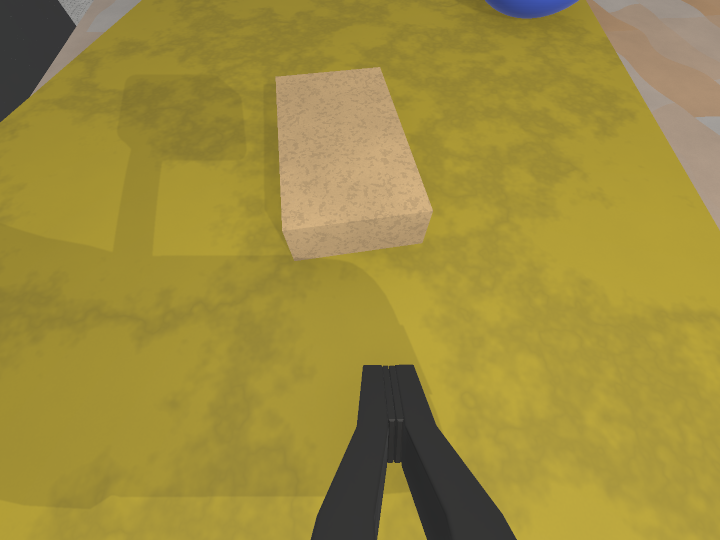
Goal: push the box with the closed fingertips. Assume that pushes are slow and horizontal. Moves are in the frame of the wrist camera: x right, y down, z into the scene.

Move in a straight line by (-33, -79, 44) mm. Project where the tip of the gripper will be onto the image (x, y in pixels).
(317, 199)

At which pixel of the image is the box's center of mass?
(342, 152)

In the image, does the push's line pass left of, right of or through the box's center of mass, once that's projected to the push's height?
Left of it

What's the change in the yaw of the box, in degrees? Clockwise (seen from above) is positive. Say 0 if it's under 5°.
13
